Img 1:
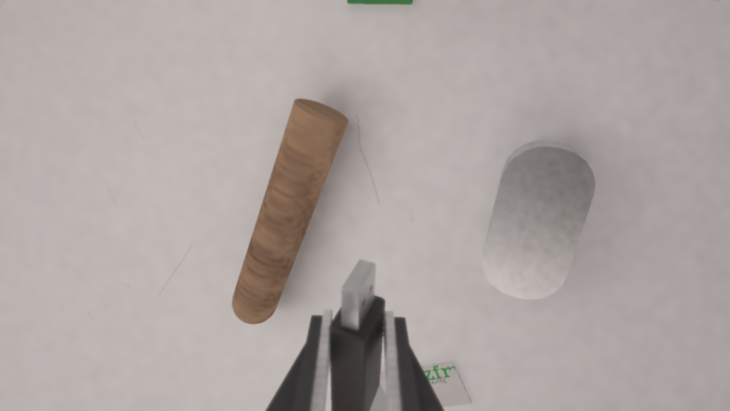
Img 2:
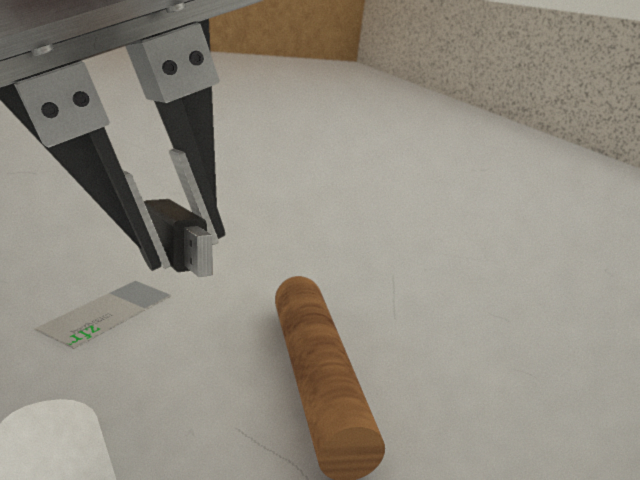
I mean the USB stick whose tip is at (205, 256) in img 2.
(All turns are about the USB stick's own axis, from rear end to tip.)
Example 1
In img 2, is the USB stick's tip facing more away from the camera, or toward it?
Toward
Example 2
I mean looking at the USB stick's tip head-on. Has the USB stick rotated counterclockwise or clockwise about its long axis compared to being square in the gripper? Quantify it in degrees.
Clockwise, 20°
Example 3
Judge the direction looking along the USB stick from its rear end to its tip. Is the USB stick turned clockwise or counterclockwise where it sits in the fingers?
Counterclockwise
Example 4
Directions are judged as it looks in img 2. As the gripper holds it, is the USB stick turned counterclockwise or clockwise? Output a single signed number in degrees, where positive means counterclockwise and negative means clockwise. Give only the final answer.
-20
